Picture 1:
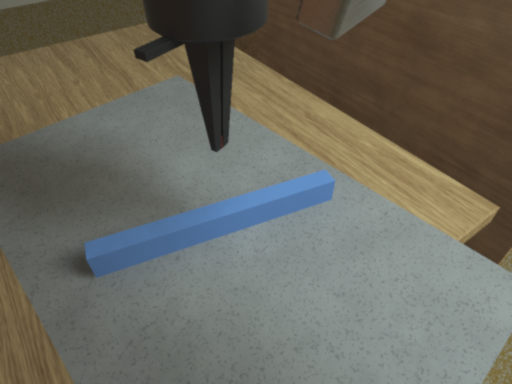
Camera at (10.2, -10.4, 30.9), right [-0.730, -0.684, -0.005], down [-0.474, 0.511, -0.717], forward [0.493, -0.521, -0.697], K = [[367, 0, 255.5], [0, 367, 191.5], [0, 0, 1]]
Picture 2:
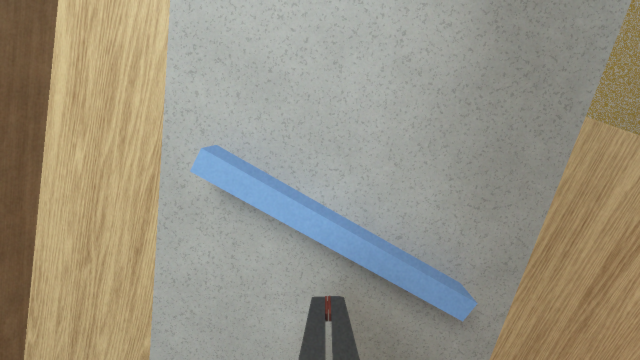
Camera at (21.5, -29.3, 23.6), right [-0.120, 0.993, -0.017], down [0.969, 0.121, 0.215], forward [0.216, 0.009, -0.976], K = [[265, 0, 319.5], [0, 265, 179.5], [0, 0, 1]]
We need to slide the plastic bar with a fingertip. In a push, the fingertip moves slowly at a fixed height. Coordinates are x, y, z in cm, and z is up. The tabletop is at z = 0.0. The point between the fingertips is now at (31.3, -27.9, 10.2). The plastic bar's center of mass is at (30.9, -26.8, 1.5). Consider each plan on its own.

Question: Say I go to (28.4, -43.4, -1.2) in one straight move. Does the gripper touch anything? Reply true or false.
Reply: true

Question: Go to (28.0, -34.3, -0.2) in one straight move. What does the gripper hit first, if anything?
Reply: The plastic bar

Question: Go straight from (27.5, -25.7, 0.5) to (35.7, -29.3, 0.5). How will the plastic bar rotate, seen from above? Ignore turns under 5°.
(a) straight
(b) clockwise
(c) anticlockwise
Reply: c

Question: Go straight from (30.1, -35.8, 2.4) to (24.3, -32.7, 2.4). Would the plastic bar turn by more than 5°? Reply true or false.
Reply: true

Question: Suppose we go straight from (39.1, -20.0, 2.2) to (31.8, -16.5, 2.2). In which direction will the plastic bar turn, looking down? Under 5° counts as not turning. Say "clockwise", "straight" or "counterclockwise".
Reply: counterclockwise

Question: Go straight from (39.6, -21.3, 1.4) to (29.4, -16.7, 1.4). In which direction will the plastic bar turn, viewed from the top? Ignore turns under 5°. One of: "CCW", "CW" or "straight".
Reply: CCW

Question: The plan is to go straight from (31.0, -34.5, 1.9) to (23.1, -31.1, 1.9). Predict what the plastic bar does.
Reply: It slides, and turns clockwise by about 25° (seen from above).

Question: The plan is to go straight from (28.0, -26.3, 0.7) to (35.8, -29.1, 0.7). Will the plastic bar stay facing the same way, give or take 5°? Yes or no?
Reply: No

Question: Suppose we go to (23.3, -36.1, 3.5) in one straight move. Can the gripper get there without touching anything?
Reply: Yes.

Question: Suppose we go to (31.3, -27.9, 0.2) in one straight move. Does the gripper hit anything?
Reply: Yes.

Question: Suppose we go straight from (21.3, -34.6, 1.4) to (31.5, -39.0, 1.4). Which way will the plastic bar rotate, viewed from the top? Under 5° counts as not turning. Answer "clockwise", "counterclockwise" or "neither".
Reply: counterclockwise

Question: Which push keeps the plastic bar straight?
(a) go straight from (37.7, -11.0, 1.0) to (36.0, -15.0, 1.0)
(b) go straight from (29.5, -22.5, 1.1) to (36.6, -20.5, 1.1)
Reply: (a)
